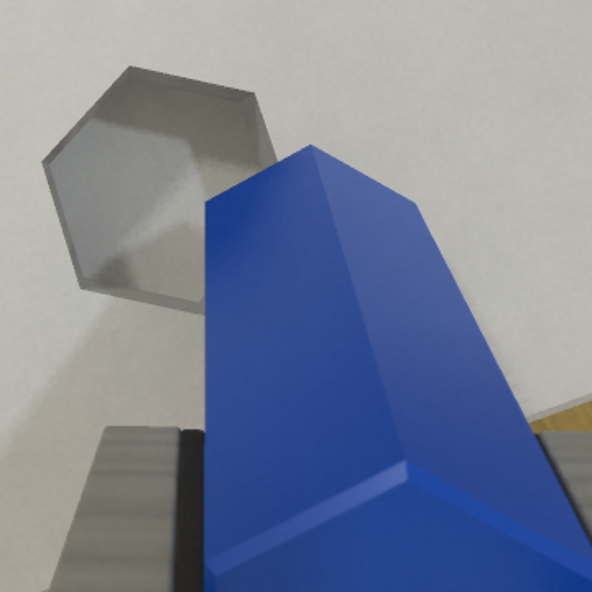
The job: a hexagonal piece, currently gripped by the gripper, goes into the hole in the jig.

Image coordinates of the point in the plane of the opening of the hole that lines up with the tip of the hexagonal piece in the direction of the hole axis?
(297, 253)

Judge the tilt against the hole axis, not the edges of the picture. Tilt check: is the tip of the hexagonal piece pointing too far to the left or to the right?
right

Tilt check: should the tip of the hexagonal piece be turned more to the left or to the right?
left

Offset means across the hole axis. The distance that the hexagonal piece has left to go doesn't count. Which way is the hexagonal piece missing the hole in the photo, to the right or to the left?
It's missing it to the right.

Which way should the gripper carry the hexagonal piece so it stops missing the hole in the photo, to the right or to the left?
It should carry it to the left.

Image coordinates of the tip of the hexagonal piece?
(308, 257)

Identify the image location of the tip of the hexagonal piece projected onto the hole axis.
(172, 189)

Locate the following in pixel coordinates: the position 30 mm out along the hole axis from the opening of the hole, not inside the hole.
(185, 190)

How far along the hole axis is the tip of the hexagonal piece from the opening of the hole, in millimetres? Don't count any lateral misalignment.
Hard to tell when looking along the axis: probably 2 to 17 mm. A side view would settle it.

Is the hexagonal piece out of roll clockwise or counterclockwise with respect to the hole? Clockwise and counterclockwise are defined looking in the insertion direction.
clockwise

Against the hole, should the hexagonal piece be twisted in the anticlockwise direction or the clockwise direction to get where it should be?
anticlockwise

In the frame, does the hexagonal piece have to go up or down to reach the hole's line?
It has to go up in the frame.

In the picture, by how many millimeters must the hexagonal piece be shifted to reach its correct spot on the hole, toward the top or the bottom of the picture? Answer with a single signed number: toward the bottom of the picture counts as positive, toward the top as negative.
-7 mm

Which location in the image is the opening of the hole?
(169, 189)

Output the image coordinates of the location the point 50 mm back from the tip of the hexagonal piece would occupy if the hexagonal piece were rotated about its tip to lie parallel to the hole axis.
(433, 302)

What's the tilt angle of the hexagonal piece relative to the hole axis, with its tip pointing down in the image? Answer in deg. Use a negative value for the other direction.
-19

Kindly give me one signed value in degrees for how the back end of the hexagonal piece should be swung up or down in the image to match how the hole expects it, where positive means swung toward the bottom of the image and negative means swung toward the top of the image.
-19°

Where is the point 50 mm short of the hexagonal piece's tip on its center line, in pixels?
(372, 548)
